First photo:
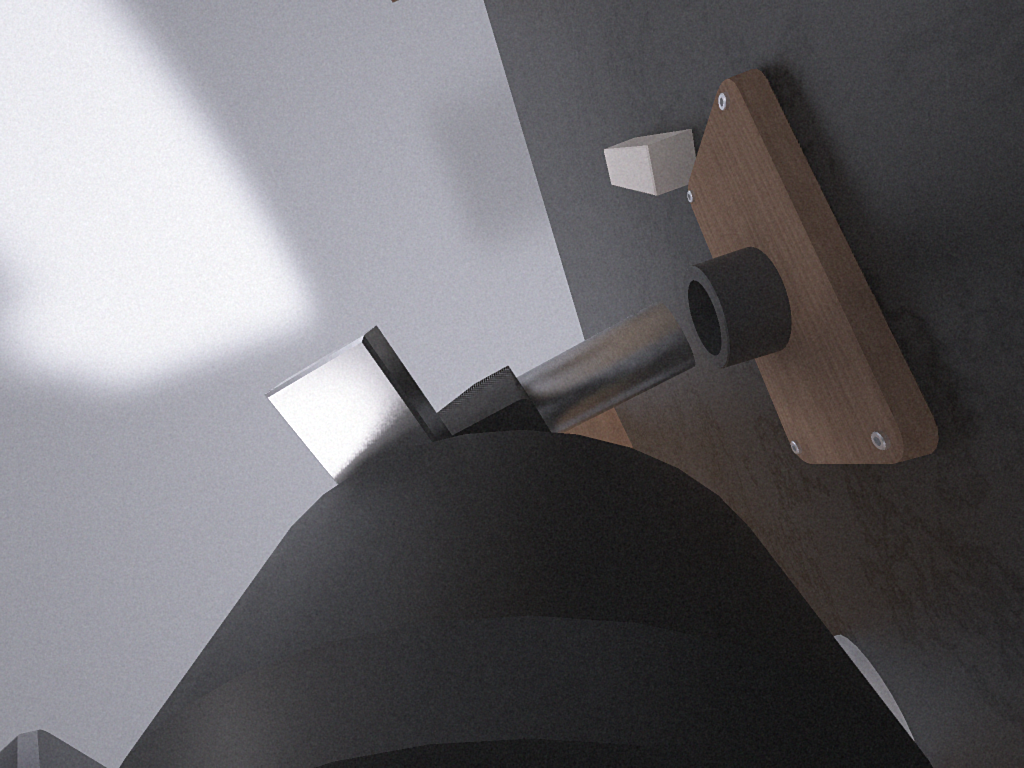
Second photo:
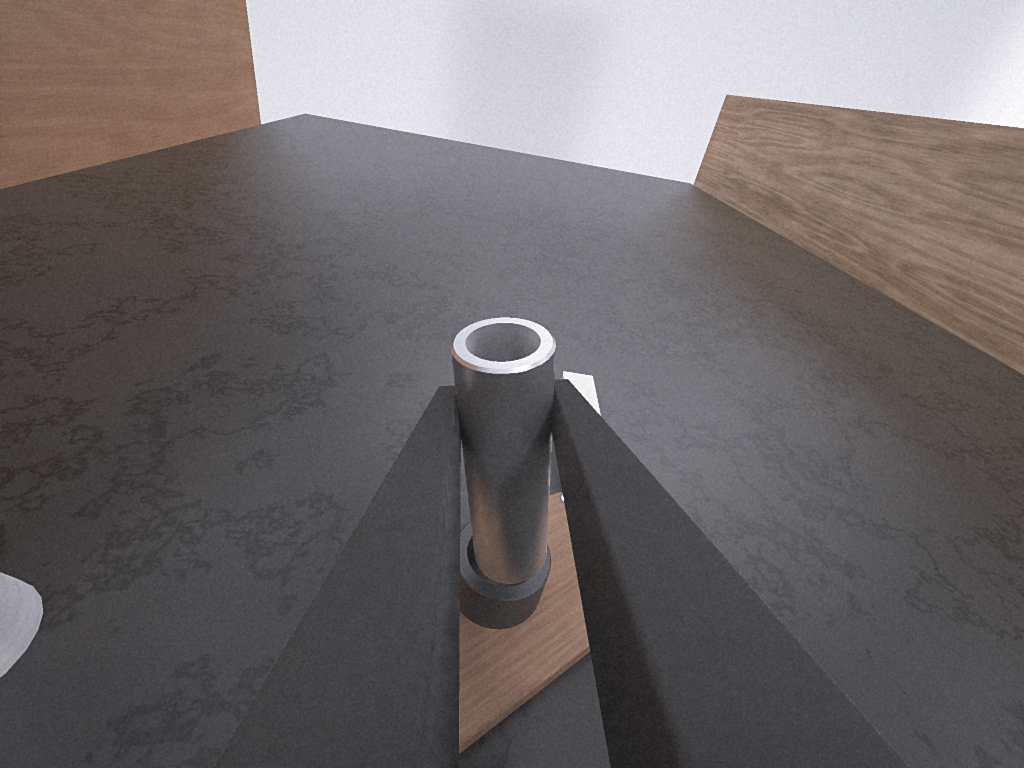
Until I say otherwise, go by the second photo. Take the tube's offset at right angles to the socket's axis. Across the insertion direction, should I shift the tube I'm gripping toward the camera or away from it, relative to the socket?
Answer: I should shift it away from the camera.
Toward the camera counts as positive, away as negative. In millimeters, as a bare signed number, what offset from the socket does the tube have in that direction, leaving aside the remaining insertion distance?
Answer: 5.9
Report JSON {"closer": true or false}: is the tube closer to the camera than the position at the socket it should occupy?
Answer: {"closer": true}
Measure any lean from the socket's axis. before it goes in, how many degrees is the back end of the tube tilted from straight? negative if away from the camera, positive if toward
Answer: +4°
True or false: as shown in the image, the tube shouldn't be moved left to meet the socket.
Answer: False
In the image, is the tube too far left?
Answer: No
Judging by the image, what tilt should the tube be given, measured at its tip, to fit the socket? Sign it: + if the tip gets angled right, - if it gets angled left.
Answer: -10°
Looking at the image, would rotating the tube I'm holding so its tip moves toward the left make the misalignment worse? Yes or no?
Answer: No
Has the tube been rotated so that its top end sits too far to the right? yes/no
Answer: no
